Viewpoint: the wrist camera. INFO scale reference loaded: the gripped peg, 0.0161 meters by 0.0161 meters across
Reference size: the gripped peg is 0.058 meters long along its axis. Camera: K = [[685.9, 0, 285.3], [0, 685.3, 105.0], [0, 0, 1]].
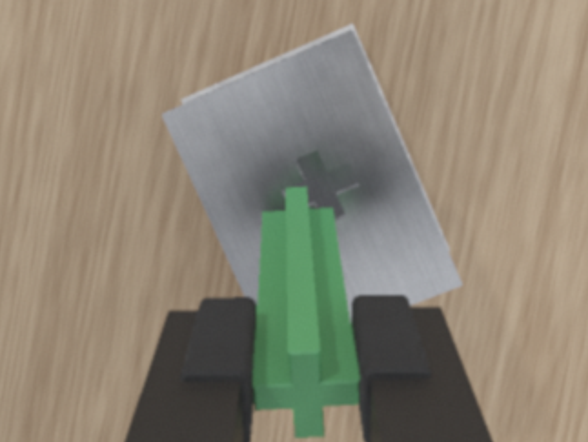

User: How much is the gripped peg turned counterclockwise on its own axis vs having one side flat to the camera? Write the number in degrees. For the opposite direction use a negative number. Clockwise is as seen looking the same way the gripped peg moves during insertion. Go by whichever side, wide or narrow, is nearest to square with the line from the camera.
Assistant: +1
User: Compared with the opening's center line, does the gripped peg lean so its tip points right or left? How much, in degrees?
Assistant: 4° left
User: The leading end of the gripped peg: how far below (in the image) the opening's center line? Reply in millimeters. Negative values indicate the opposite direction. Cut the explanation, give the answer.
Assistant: +6.5
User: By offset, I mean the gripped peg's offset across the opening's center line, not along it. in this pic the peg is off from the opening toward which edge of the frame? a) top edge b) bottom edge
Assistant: b
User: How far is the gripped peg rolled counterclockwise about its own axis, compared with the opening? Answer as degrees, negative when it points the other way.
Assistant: -21
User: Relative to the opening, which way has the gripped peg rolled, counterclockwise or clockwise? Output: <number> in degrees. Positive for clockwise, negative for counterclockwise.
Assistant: +21
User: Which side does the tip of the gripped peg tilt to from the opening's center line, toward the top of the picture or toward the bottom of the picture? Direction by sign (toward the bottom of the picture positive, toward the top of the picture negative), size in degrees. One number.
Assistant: -11
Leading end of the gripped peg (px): (298, 218)
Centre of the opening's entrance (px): (320, 188)
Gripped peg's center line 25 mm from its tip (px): (301, 277)
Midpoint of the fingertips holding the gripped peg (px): (304, 328)
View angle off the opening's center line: 14°
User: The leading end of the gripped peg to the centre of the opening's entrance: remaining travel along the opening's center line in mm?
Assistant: Hard to tell from nearly end-on: roughly 0 to 11 mm. A side view would help.
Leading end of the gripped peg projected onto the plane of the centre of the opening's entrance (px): (298, 214)
